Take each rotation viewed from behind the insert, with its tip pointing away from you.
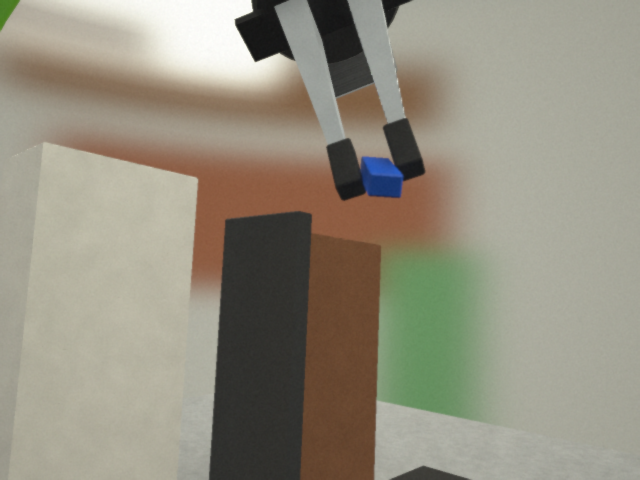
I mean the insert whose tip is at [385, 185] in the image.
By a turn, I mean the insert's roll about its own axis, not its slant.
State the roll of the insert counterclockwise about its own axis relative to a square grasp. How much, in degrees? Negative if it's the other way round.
23.8
